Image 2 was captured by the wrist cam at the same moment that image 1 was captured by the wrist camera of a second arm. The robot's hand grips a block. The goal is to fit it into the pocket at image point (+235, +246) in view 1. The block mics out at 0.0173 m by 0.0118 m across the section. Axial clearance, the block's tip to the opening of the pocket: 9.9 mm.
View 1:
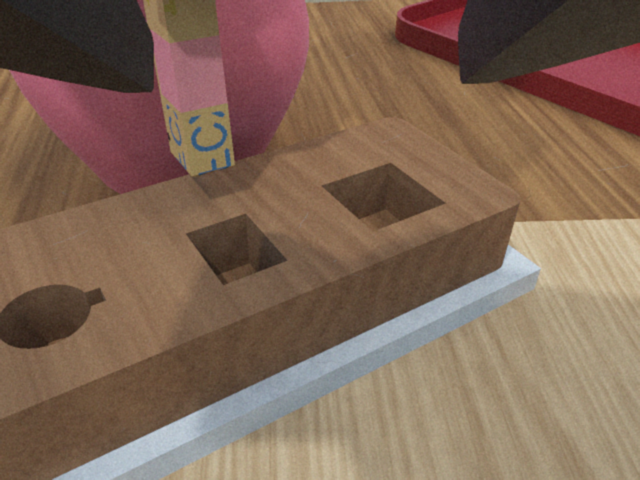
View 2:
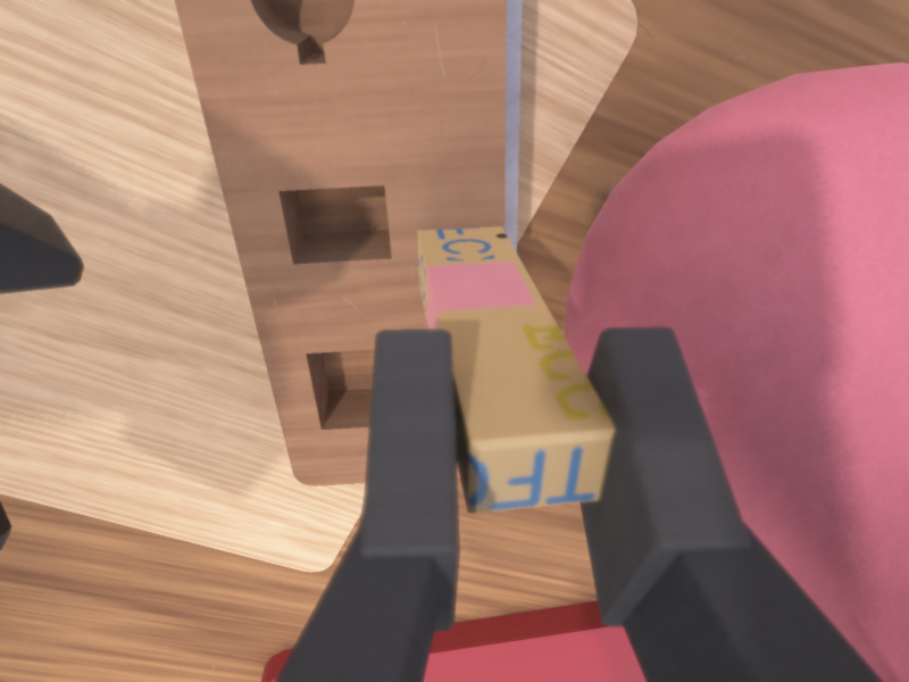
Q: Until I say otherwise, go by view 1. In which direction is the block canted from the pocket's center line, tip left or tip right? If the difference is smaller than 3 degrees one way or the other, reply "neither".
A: neither

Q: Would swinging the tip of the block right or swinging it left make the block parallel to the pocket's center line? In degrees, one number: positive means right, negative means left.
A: -2

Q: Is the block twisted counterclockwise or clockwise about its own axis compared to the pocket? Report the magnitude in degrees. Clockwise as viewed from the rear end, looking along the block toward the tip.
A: clockwise, 3 degrees

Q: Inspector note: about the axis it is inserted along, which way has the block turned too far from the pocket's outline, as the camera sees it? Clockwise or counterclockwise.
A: clockwise

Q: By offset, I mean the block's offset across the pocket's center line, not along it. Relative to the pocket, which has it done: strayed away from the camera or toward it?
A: away

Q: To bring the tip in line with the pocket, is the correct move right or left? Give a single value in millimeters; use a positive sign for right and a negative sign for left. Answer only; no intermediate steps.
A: 6.0

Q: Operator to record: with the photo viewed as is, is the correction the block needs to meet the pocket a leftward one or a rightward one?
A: Rightward

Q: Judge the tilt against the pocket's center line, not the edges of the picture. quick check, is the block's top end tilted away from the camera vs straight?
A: yes
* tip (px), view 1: (202, 161)
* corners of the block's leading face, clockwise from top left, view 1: (175, 154), (210, 146), (230, 167), (194, 177)
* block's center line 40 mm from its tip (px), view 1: (178, 4)
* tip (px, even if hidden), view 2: (458, 253)
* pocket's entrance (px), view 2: (337, 226)
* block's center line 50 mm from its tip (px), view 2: (513, 400)
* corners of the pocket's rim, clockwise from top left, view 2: (278, 191), (384, 185), (391, 258), (293, 264)
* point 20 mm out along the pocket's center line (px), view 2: (325, 265)
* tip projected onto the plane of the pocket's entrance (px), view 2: (456, 235)
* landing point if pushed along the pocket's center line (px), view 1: (206, 191)

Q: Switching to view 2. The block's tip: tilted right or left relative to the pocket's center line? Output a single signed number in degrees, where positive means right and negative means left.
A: -6

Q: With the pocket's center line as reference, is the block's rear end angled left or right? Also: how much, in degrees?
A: right, 6 degrees
